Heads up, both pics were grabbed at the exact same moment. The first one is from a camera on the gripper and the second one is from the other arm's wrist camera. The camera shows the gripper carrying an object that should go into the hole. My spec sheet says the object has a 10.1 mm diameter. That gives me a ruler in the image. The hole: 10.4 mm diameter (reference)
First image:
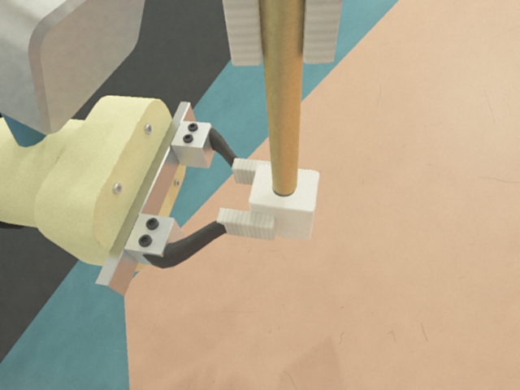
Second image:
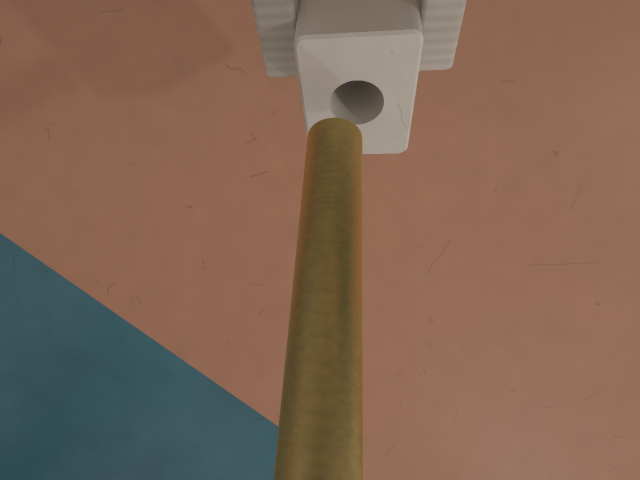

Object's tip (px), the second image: (334, 139)
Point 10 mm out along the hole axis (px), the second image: (356, 141)
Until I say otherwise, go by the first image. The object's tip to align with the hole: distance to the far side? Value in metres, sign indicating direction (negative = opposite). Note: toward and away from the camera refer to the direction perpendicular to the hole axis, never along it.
0.0041
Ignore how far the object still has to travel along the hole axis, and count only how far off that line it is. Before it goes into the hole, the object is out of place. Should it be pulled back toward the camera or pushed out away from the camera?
Pushed out
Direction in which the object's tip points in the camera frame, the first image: [0.07, 0.53, 0.84]
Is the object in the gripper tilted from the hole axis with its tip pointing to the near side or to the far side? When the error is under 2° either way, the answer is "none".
none
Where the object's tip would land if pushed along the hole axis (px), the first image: (284, 195)
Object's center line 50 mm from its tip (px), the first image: (283, 80)
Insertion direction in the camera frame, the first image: [0.07, 0.54, 0.84]
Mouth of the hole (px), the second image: (356, 103)
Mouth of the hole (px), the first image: (283, 187)
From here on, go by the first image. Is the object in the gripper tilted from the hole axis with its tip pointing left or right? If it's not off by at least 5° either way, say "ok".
ok
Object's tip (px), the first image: (284, 184)
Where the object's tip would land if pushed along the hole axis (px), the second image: (335, 108)
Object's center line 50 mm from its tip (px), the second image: (319, 444)
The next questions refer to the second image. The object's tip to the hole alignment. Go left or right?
Right
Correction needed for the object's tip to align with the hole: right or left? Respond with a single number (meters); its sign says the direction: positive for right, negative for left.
0.0040
